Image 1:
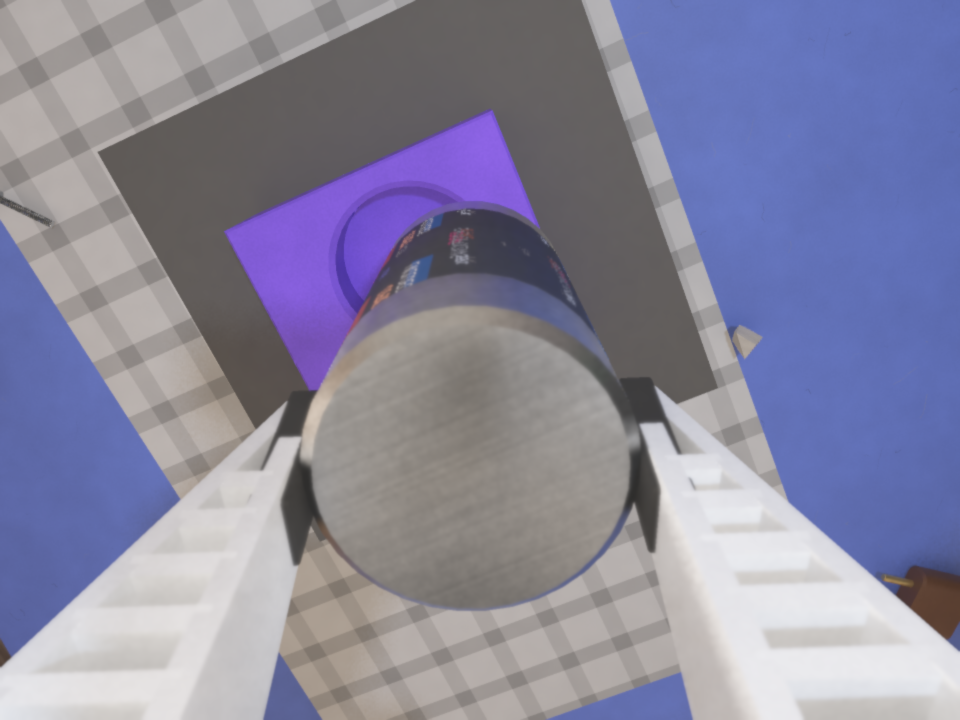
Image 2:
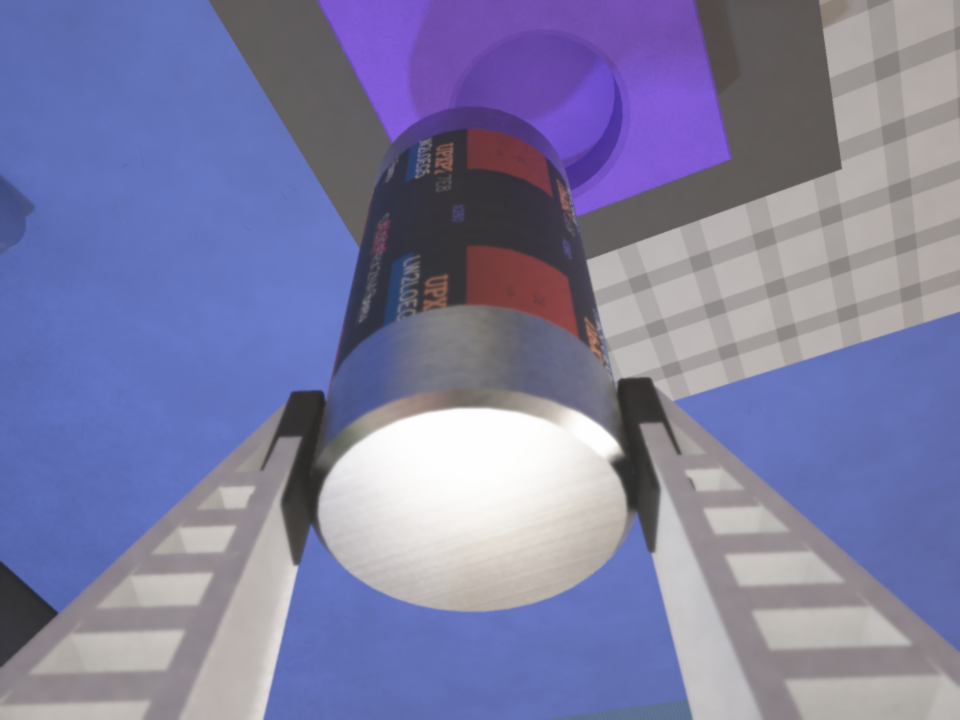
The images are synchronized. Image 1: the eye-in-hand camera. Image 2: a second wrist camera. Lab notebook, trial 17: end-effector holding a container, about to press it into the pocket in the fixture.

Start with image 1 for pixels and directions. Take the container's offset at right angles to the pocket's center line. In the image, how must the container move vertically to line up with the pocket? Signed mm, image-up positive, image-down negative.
-2.0 mm
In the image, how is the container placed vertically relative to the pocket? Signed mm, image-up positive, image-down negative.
+2.0 mm
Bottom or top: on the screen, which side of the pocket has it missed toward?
top
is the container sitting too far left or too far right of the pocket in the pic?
too far right
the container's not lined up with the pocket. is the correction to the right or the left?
to the left
